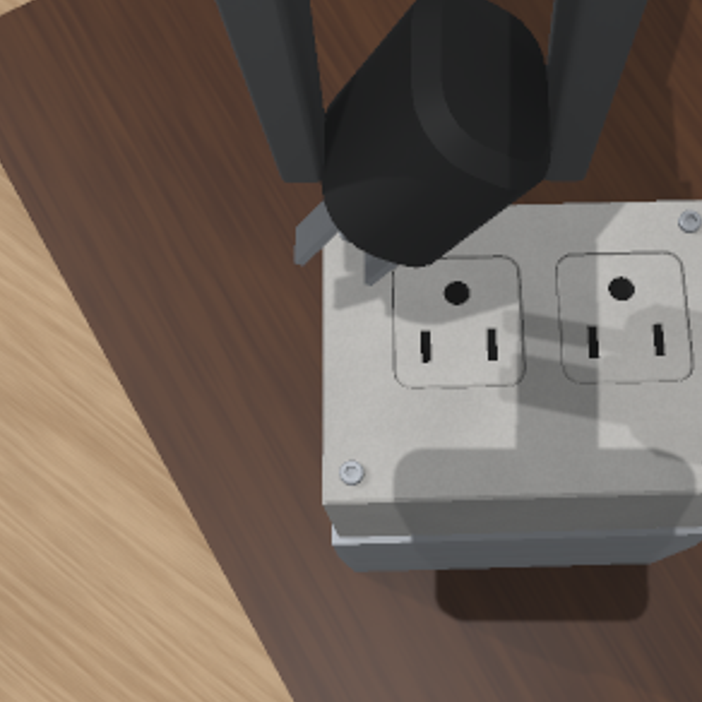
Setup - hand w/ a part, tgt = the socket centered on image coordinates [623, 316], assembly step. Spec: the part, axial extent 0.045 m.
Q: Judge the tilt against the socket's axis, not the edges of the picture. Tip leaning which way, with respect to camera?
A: Toward the camera.
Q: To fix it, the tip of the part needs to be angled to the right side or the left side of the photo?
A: It needs to be angled to the right side.
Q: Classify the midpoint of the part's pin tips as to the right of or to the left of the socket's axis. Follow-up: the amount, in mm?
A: left, 53.5 mm
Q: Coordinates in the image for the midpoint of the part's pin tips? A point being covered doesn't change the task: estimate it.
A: (333, 231)
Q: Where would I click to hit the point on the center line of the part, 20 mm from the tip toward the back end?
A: (396, 171)
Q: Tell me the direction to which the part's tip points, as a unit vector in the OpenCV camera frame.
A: [-0.56, 0.21, 0.80]
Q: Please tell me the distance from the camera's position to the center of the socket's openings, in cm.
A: 18.5 cm
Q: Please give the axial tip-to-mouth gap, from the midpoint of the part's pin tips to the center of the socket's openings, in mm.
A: 26.2 mm
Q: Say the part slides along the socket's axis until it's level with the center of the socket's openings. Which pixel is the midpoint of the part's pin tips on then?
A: (348, 302)
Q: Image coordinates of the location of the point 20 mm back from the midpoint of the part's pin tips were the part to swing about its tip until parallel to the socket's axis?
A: (318, 158)
